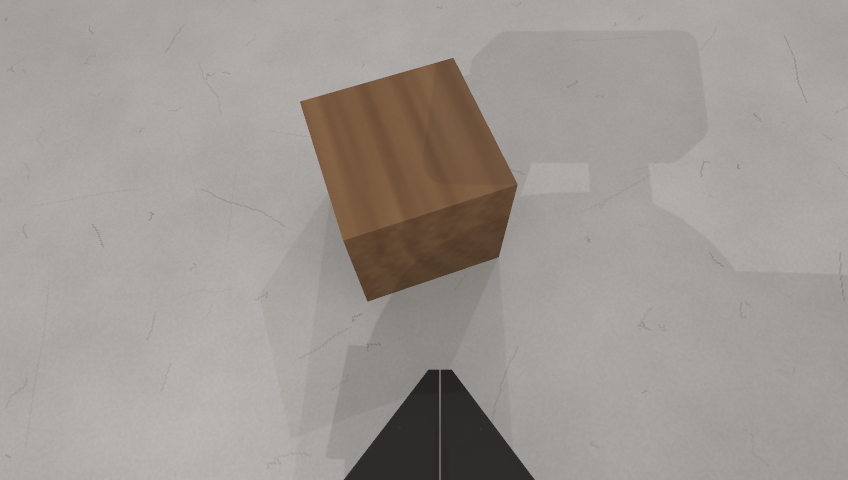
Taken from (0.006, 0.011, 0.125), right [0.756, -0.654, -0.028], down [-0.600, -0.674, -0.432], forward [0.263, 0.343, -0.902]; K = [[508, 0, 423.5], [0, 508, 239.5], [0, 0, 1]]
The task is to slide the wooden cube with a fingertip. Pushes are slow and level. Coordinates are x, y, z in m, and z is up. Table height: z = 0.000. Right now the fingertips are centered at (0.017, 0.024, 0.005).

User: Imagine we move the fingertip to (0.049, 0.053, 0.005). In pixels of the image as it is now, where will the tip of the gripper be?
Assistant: (454, 232)

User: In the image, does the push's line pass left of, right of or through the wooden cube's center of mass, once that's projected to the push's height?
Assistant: Right of it

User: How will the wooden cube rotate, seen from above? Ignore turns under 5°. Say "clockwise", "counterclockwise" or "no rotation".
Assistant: counterclockwise
